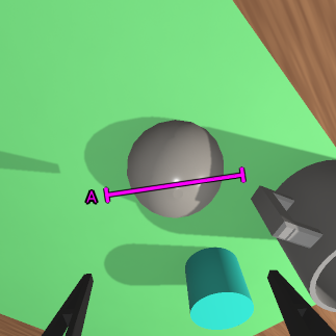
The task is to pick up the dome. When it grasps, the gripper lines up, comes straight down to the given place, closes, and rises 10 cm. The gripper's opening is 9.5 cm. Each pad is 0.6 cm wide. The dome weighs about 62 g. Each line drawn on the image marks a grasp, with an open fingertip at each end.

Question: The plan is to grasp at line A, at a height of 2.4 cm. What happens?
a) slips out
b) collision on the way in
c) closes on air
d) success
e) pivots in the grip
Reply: a
